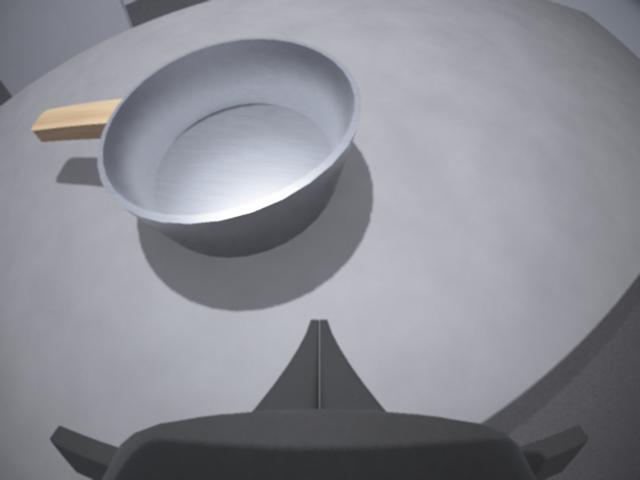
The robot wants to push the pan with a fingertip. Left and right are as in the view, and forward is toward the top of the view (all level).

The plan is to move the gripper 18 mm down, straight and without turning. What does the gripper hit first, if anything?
Nothing
